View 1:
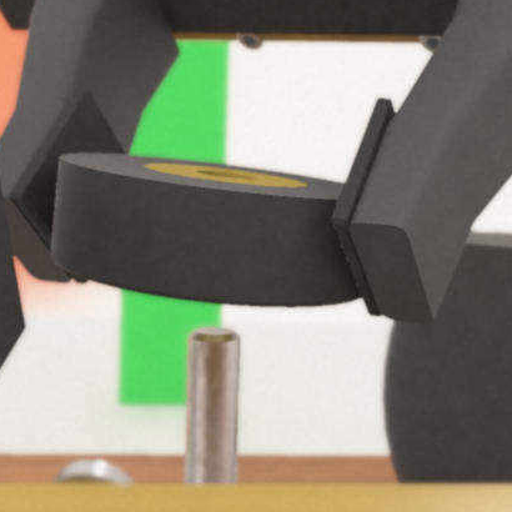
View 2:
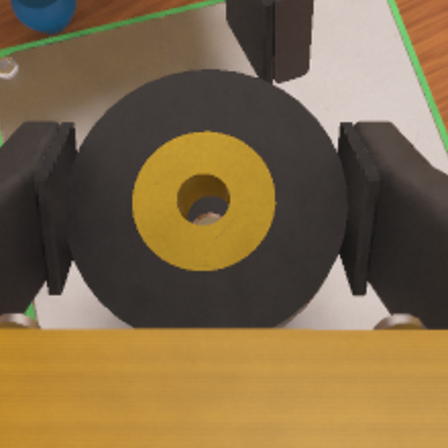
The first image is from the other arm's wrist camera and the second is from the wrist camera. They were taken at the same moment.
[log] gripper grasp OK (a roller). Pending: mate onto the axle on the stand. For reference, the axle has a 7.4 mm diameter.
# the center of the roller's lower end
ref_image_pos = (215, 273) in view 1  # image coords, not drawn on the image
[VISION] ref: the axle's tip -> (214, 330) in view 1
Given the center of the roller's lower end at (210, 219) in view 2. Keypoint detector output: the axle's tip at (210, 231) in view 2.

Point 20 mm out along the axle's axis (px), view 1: (219, 187)
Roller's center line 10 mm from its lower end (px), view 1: (223, 201)
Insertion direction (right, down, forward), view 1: [-0.05, 0.99, 0.11]
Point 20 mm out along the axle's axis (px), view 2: (210, 204)
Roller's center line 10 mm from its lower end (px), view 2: (205, 205)
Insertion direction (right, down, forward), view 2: [0.01, 0.29, 0.96]
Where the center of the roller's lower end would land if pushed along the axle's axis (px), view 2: (210, 229)
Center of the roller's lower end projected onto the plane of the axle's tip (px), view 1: (213, 331)
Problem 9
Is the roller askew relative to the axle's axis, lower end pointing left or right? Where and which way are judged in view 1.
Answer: Left
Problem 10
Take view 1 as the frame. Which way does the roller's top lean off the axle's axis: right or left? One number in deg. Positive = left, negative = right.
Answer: -5
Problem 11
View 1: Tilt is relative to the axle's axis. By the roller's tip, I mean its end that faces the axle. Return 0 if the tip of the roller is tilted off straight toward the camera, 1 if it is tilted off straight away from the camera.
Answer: 1
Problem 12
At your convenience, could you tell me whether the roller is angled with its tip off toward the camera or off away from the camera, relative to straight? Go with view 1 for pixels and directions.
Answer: Away
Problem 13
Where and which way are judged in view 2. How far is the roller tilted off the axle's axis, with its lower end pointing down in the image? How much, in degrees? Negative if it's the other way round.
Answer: 0
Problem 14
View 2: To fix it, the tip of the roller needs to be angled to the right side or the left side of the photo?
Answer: It needs to be angled to the left side.
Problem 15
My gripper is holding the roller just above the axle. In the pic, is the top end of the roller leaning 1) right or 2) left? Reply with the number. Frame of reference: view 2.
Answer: 2
